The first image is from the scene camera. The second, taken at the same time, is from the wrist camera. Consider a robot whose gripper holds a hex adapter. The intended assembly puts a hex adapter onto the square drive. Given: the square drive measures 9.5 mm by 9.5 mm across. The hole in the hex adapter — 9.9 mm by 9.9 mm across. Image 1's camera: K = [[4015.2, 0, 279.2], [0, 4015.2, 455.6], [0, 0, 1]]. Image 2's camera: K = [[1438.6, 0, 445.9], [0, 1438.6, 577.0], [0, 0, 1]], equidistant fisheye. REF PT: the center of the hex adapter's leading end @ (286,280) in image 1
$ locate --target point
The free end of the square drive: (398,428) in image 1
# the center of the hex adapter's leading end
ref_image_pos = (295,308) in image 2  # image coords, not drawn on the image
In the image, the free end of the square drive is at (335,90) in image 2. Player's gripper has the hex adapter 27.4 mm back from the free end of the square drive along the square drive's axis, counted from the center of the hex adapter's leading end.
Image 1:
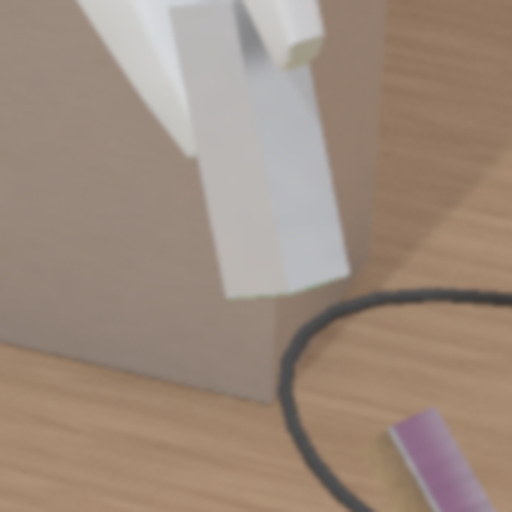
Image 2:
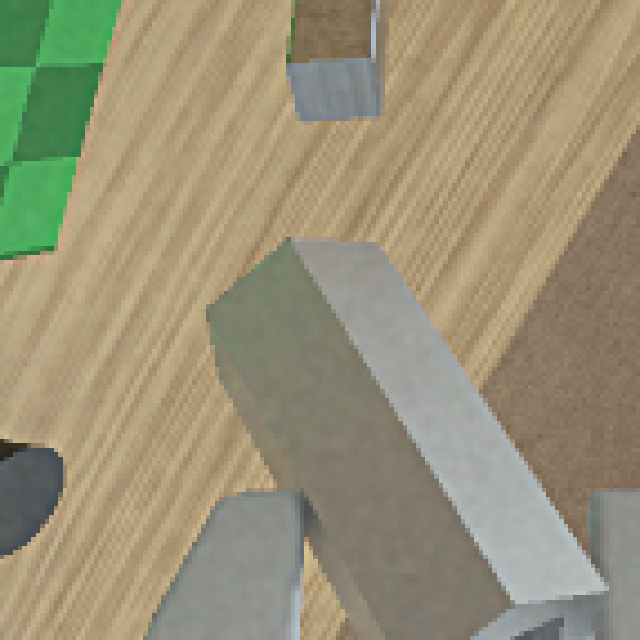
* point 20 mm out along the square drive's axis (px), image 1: (331,311)
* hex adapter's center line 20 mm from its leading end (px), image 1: (260,148)
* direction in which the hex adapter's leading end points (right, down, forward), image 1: [0.19, 0.95, 0.25]
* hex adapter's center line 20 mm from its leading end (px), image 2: (384,456)
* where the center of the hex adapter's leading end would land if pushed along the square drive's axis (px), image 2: (315,107)
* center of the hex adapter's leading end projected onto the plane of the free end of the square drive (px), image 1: (378,440)
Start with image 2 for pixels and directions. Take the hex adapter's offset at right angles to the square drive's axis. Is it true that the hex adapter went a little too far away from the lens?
Yes
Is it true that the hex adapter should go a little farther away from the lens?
No
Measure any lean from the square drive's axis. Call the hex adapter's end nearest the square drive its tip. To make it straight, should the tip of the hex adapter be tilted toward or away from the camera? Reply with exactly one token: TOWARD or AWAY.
TOWARD
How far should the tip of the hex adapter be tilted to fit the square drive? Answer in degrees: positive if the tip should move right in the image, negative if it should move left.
+28°
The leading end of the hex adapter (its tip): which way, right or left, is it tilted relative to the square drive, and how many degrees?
Left, 28°
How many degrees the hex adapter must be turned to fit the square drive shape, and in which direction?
6° counterclockwise
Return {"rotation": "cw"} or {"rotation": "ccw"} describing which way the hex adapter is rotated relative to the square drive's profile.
{"rotation": "cw"}
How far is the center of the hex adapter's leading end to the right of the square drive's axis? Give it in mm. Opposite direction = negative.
-2
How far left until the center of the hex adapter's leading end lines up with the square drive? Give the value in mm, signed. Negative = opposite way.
-2
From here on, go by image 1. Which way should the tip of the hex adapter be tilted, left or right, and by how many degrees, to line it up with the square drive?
Right, 18 degrees
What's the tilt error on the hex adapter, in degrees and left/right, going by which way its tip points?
18° left
